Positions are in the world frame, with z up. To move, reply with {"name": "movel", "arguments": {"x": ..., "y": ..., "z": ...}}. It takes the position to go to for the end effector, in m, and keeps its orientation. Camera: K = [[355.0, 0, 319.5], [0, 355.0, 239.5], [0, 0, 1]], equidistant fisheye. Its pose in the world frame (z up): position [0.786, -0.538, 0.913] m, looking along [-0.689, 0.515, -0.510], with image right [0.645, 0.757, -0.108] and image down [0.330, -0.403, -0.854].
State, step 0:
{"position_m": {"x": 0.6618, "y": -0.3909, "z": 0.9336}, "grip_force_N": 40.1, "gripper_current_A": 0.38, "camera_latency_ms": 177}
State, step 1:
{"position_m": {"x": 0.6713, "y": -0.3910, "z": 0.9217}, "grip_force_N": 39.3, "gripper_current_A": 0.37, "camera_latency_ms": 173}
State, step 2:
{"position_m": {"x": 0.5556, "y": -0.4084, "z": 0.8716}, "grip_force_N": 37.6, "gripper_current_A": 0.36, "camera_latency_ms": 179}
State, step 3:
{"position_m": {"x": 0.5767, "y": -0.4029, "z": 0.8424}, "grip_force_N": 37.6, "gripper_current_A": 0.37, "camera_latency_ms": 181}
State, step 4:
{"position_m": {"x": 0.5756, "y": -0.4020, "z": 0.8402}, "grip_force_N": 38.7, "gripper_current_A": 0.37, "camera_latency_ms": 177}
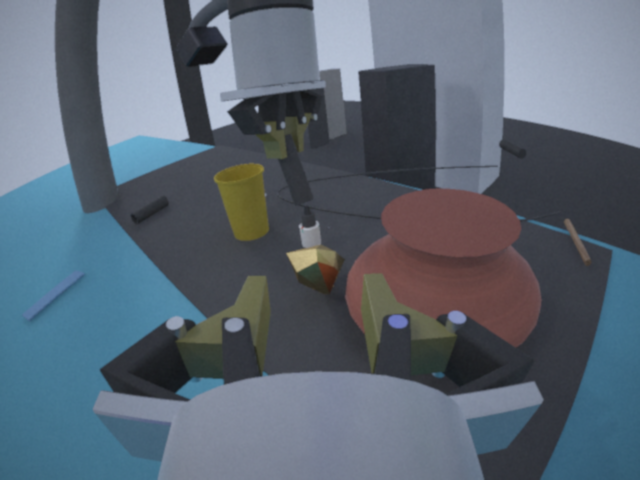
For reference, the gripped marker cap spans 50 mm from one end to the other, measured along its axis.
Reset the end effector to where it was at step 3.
{"name": "movel", "arguments": {"x": 0.5767, "y": -0.4029, "z": 0.8424}}
